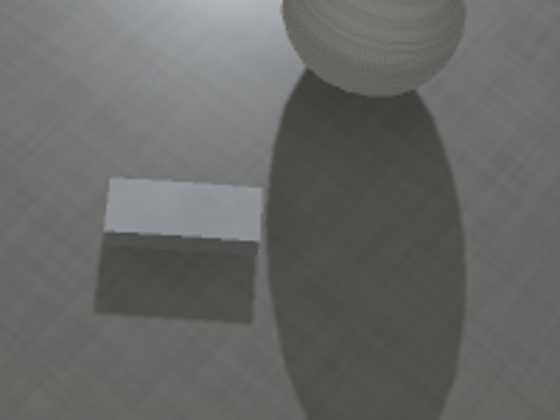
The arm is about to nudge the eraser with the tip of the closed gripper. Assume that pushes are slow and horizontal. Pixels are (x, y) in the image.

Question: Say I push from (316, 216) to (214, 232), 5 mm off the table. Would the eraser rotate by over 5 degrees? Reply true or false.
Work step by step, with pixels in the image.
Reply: In the image, it goes mostly left.
The center of mass is at (183, 216).
The push's line passes below the center of mass.
Pushing left, below the center of mass, turns it clockwise.
Answer: true
